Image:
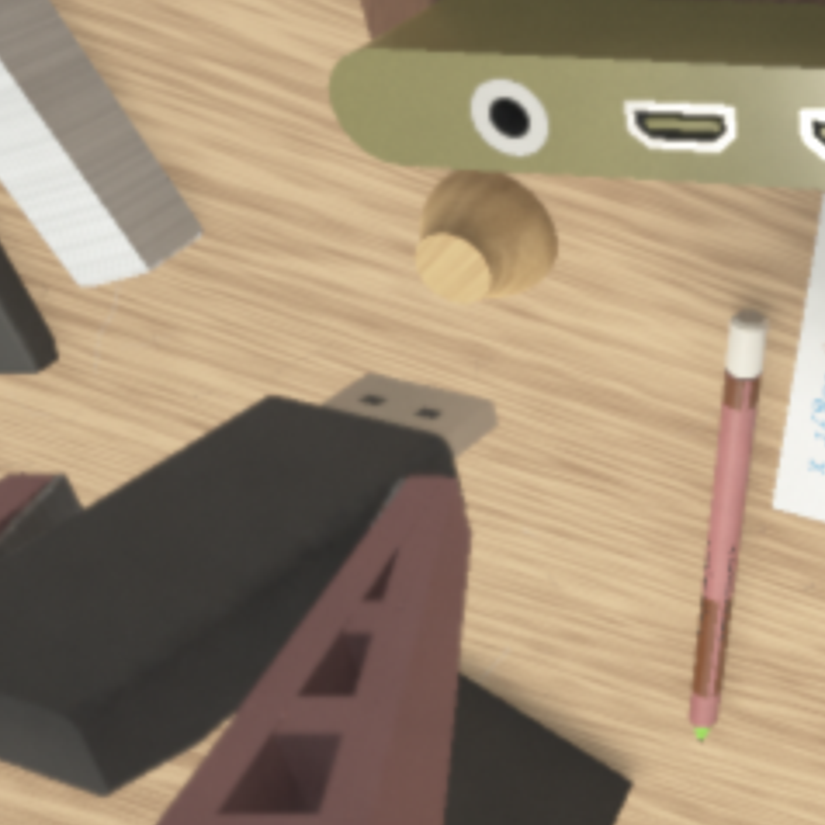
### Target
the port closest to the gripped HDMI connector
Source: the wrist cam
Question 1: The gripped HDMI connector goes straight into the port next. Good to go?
Not yet. Swing the gripped HDMI connector's tail end 12° right and 2° toward the bottom of the picture, pivoting on its leading end. Move the gripped HDMI connector 3.7 mm left and 3.2 mm toward the bottom of the picture. Then guide it straight in.

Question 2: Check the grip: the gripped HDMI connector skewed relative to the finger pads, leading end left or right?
right
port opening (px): (681, 126)
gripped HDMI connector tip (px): (437, 404)
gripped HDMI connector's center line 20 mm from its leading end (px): (273, 523)
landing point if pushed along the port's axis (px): (702, 107)
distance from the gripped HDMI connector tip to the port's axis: 4.9 mm
